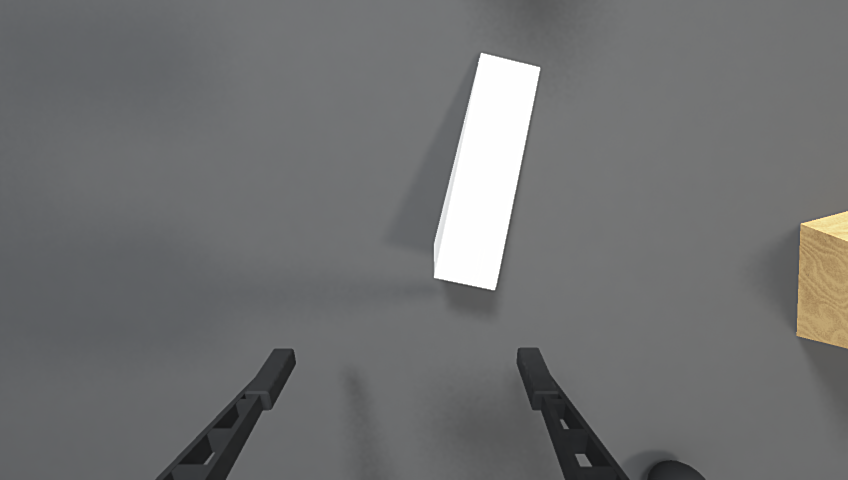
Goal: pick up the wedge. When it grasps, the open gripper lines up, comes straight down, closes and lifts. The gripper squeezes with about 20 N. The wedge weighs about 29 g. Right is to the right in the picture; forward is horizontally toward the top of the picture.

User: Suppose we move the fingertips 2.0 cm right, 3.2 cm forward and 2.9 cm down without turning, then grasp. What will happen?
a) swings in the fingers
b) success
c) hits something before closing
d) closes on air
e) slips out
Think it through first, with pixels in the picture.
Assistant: Open fingertips: (362, 239) and (559, 237)
Their height above the table: 2.0 cm
Way in: clear.
The fingers overlap it by 1.1 cm from their tips.
Width at the pads: 2.3 cm
Once gripped, the pads press on it about 15° from head-on.
Weight: about 29 g
Center of mass: (477, 195), 1.6 cm horizontally from the middle of where it's gripped
The pads can hold that.
Answer: b
